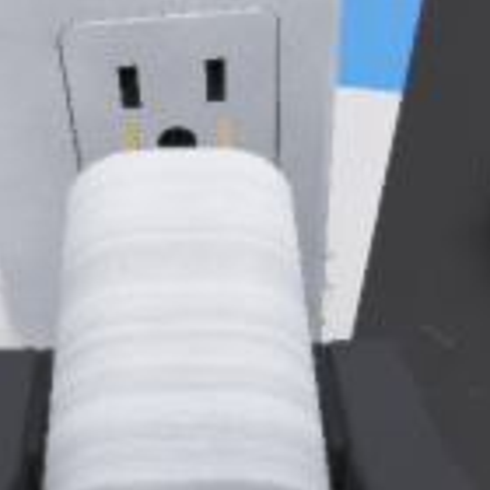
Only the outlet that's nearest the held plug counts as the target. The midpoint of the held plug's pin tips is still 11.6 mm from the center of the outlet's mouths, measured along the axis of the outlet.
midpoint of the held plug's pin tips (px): [179, 166]
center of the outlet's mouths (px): [174, 111]
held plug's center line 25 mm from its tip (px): [181, 296]
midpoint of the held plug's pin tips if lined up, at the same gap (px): [178, 162]
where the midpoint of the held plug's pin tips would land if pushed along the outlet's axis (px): [175, 116]
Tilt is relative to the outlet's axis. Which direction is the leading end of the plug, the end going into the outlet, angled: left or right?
right
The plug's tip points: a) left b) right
b
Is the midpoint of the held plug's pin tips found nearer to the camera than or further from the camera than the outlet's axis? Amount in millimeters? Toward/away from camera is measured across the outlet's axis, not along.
further, 0.9 mm
